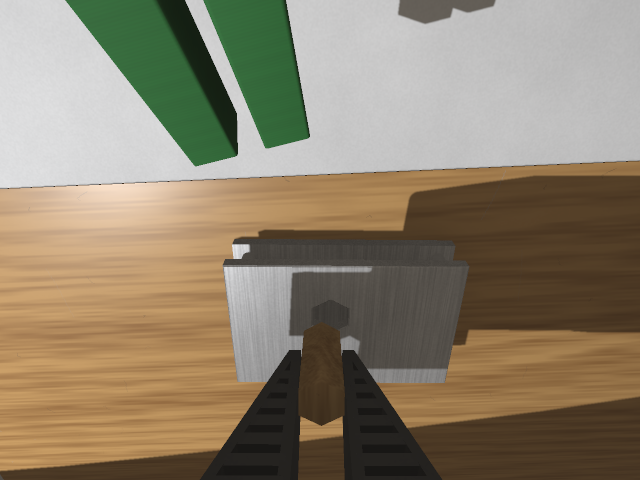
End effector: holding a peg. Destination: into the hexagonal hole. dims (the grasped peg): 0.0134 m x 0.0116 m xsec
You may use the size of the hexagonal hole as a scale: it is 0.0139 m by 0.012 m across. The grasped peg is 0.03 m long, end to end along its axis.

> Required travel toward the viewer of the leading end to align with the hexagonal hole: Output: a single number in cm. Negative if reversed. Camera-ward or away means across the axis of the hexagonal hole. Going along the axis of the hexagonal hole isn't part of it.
0.45
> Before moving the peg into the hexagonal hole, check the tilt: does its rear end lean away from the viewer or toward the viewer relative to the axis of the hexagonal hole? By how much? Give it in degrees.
9.4 degrees toward
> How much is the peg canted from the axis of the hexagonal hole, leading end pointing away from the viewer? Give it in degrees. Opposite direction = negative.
9.4
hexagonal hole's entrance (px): (330, 317)
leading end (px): (321, 340)
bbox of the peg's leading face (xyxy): [303, 322, 339, 356]
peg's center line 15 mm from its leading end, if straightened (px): (321, 375)
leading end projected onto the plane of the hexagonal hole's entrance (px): (321, 328)
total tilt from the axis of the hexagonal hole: 9.4 degrees
